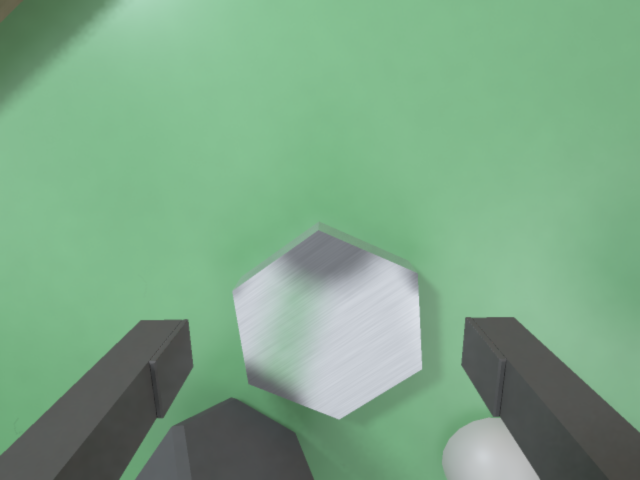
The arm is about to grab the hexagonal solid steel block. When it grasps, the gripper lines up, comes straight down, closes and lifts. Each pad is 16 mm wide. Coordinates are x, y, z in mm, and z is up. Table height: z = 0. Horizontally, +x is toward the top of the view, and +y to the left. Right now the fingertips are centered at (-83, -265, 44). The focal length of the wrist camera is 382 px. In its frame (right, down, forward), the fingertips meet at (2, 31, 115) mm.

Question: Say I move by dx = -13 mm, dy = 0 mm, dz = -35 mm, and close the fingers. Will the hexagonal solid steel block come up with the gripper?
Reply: Yes
